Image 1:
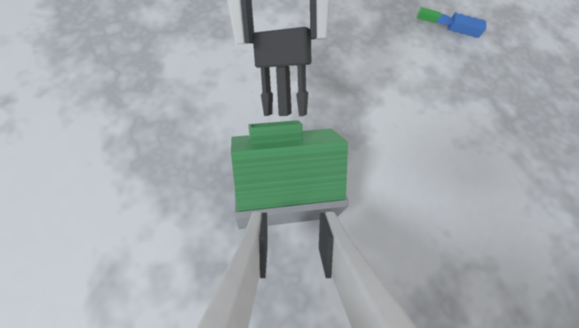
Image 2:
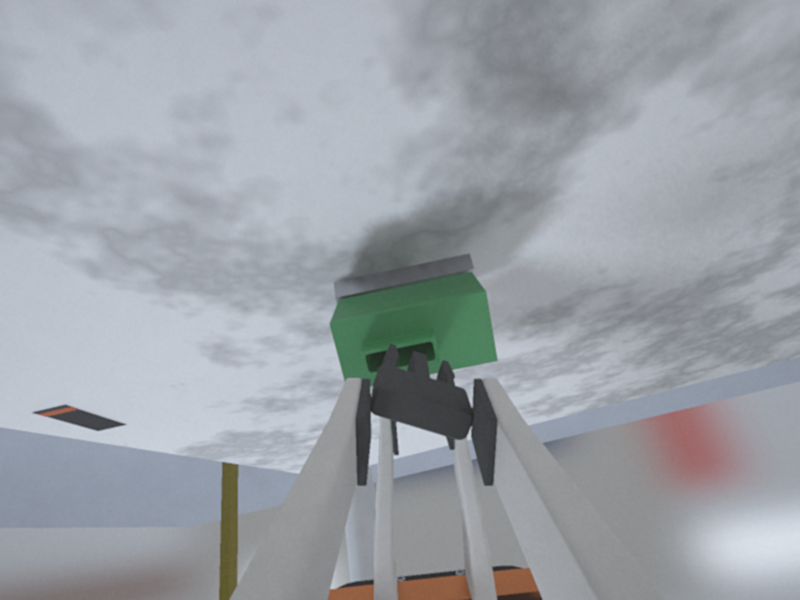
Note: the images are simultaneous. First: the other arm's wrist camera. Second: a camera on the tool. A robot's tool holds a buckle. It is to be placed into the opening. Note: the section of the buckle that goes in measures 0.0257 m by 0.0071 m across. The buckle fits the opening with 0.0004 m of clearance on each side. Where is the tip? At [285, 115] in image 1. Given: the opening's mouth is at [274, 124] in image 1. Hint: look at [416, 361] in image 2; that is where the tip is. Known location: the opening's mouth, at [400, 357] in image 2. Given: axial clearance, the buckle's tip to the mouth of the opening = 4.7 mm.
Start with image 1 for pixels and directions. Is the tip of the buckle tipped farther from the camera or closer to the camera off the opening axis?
closer

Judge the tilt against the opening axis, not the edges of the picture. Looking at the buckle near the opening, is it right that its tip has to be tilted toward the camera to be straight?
No

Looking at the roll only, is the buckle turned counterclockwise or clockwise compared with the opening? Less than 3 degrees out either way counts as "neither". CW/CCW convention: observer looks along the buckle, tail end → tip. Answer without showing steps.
clockwise

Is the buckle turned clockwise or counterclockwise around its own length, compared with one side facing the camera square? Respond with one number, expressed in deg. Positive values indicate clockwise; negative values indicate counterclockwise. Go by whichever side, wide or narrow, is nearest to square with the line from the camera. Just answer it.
22

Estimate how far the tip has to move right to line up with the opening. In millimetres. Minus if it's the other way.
-6

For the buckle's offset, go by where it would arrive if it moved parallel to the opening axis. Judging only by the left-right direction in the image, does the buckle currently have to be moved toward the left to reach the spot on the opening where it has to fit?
Yes

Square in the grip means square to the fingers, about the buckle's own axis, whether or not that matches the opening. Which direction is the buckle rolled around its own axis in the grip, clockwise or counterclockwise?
clockwise

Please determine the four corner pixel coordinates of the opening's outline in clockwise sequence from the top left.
[250, 124], [296, 120], [299, 123], [251, 127]

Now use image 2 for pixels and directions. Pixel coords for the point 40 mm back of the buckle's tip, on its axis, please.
[421, 409]

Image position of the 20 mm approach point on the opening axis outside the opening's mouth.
[401, 380]

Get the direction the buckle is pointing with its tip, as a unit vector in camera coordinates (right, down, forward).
[0.00, -0.22, 0.98]

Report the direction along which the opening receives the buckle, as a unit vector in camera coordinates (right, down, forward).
[-0.01, -0.27, 0.96]

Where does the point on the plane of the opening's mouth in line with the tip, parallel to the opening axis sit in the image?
[416, 356]

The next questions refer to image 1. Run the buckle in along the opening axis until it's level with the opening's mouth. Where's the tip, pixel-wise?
[285, 123]
